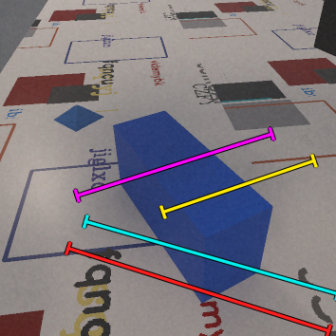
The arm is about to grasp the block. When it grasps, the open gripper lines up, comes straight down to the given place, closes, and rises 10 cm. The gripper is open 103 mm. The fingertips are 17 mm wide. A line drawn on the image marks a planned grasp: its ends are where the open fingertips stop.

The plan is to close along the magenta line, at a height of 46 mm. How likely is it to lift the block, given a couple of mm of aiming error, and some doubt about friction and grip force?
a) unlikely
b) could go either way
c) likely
a
